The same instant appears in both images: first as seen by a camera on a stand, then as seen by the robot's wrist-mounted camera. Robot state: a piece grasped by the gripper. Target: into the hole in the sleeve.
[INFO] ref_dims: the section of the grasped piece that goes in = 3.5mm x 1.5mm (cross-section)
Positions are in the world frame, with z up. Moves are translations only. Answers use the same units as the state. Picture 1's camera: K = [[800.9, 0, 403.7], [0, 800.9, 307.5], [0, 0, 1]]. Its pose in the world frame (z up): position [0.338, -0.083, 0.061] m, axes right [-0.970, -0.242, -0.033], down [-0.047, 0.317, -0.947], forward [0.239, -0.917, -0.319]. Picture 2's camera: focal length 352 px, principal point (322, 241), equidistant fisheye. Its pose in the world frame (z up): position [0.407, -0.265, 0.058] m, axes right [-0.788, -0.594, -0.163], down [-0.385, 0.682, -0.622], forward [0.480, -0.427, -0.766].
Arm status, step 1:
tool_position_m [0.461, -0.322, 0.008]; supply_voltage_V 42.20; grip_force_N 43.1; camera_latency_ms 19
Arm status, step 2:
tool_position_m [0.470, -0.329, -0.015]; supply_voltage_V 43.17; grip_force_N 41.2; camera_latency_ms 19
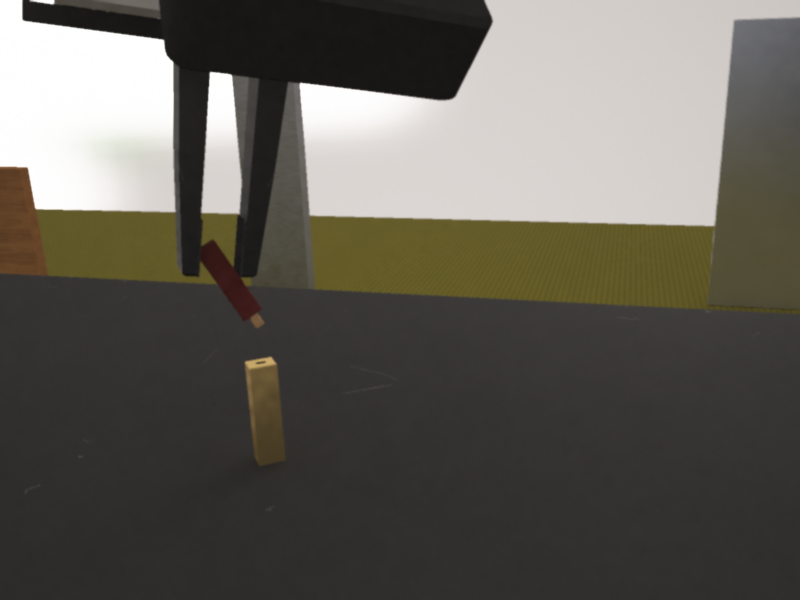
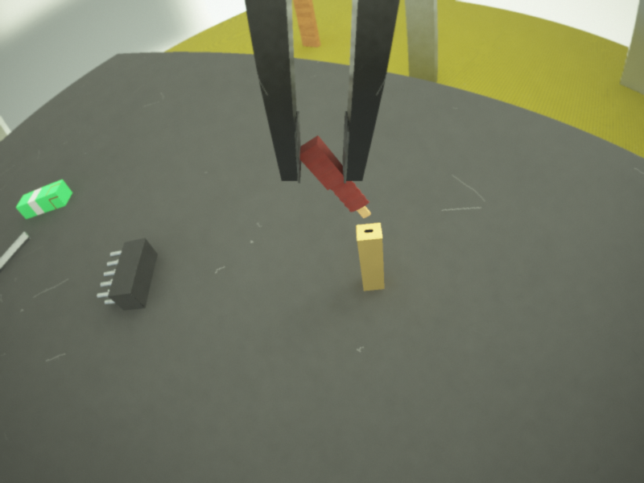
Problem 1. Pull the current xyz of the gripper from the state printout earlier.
[0.470, -0.329, -0.015]
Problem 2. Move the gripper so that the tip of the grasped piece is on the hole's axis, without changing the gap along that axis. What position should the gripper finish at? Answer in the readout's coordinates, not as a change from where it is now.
[0.474, -0.335, -0.015]
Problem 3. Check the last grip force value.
41.2 N
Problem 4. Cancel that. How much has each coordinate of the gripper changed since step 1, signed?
[0.009, -0.007, -0.023]
